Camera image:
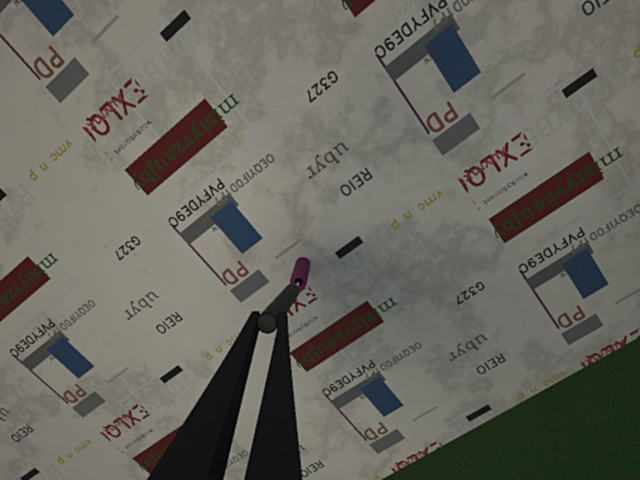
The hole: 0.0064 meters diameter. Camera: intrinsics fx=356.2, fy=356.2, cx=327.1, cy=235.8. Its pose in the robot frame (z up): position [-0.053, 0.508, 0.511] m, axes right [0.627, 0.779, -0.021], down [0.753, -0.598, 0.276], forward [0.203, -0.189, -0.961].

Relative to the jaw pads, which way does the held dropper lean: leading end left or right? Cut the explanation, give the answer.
right

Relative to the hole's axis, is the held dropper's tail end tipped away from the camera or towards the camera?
towards

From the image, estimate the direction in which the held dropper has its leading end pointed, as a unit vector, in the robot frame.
[0.21, -0.12, -0.97]

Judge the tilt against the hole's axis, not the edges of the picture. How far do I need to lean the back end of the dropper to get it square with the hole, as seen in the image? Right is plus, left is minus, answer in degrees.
5°

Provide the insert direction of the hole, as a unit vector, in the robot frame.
[0.00, 0.00, -1.00]

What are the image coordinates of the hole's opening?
[298, 281]

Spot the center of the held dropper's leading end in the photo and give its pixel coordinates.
[298, 283]

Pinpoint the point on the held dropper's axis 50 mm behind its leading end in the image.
[287, 297]

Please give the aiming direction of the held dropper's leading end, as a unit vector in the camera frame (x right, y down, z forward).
[0.05, -0.04, 1.00]

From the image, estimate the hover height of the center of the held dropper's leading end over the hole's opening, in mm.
2.7 mm

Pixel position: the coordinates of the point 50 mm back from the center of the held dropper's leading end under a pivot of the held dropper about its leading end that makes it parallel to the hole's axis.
[290, 316]

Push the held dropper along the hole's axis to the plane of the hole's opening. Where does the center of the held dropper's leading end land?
[298, 281]

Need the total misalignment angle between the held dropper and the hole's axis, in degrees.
14°
